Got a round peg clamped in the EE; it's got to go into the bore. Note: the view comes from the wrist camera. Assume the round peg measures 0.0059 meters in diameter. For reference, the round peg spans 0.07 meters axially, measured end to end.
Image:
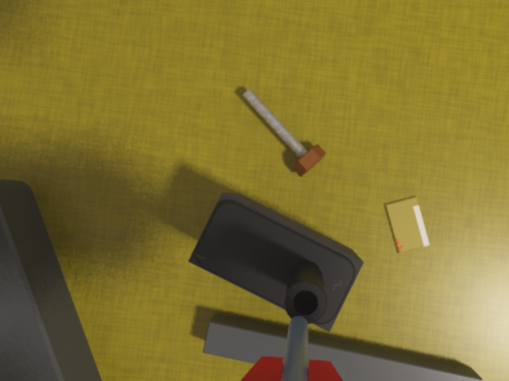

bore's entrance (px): (305, 302)
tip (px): (298, 325)
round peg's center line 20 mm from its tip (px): (297, 345)
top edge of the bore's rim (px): (305, 290)
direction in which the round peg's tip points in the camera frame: [0.01, 0.02, 1.00]
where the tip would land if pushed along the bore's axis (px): (298, 323)
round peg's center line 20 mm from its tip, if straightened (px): (296, 345)
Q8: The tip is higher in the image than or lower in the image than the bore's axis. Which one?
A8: lower
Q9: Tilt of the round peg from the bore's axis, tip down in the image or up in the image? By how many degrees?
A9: 0°
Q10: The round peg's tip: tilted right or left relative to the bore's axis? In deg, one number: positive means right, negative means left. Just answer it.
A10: 0
